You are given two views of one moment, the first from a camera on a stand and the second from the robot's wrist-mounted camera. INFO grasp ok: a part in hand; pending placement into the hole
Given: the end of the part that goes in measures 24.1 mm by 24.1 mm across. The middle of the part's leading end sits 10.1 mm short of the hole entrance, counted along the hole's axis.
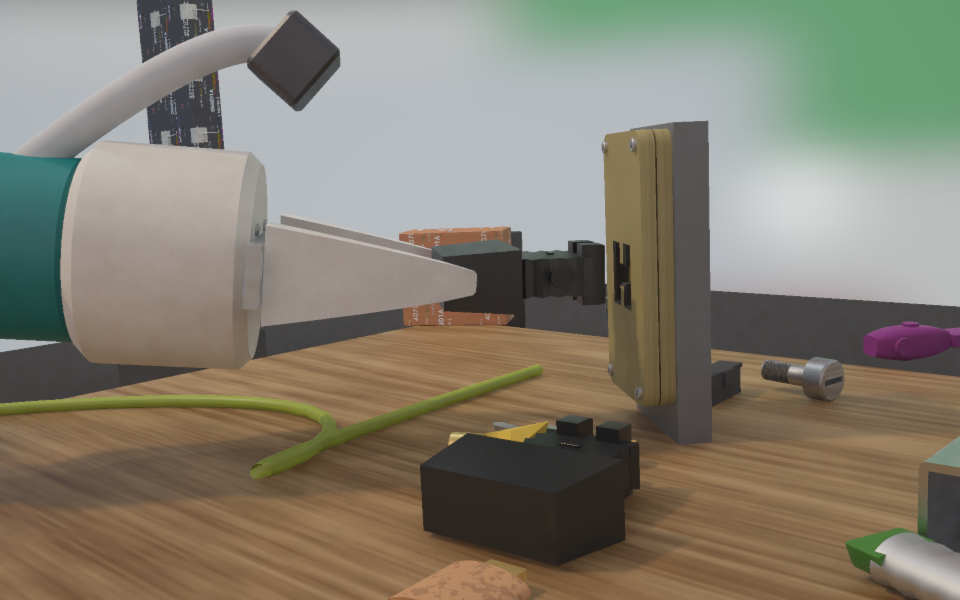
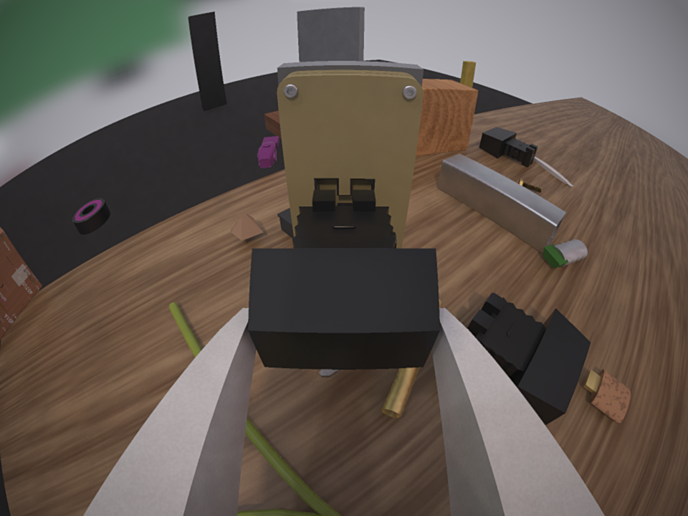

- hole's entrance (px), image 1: (621, 274)
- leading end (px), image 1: (597, 271)
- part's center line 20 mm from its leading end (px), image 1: (549, 273)
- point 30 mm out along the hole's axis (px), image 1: (550, 279)
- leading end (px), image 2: (343, 212)
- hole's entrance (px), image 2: (344, 203)
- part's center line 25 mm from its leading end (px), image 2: (343, 252)
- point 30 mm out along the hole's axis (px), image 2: (343, 248)
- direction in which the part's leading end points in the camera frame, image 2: [0.00, -0.68, 0.73]
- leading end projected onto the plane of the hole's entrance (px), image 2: (344, 199)
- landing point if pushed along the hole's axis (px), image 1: (621, 269)
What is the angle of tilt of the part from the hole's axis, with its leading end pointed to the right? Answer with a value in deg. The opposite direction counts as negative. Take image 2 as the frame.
-1
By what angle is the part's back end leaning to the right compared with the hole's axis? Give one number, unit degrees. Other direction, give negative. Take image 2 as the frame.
1
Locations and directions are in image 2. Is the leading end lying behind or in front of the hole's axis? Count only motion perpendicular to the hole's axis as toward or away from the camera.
in front
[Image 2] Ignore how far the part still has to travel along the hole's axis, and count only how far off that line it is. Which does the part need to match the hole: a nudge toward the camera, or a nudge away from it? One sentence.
It needs a nudge away from the camera.
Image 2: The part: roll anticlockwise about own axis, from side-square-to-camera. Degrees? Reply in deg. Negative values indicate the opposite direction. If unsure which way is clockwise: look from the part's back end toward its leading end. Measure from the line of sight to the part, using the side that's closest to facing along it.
0
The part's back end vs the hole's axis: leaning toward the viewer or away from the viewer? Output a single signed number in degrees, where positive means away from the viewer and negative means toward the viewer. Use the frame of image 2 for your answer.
-1
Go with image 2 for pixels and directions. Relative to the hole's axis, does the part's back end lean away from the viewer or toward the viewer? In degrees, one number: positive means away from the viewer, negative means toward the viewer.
-1
